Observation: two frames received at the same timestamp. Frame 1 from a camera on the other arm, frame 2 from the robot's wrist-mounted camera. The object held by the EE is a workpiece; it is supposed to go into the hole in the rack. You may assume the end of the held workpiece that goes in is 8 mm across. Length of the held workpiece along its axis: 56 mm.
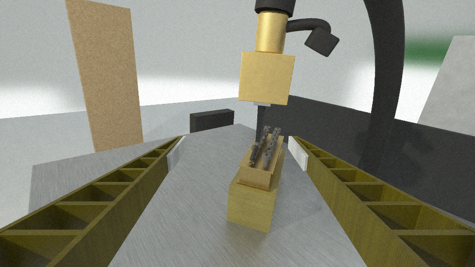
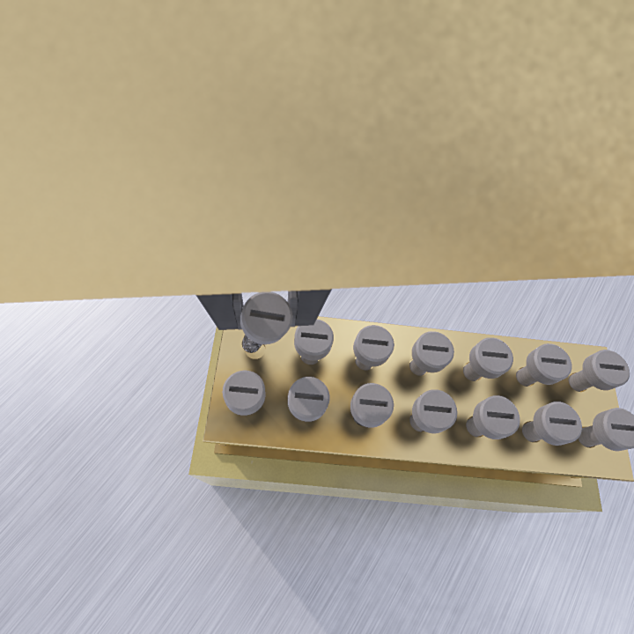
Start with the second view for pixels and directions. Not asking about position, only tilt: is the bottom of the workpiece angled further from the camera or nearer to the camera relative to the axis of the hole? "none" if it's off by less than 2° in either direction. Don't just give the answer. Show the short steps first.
Bottom at [251, 343]
50 mm back along its center line: [265, 319]
If it were straight, that would be at [242, 287]
The difference has a component of 32.6 px nearer to the camera
At about 2.9 px/mm, that's 32.6 / 2.9 = 11.2 mm
Its rear end leans asin(11.2 / 50) = 13° that way, so its bottom points further from the camera
=> further
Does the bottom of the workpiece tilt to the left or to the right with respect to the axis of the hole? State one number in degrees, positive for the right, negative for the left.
-6
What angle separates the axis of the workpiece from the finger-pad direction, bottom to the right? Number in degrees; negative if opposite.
-7
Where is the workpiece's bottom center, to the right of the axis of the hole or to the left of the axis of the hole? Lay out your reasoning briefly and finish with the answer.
Bottom at [251, 343], hole at [255, 349]
Gap along the axis ≈ 5.4 mm
Pushed straight in, it lands at [251, 348]
Its miss has a component of 3.3 px to the left
Scale that way ≈ 2.38 px/mm
Offset = 3.3 / 2.38 = 1.4 mm
=> left
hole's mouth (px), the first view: [251, 163]
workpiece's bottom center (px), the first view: [251, 160]
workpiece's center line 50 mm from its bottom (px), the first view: [261, 133]
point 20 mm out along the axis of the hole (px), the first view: [252, 152]
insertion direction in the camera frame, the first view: [-0.08, 0.93, 0.36]
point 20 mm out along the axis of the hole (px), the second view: [253, 331]
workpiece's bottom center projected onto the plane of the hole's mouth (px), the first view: [251, 163]
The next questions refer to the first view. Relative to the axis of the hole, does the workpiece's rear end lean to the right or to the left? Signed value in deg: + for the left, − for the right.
-13
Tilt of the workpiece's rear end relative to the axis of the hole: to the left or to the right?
right
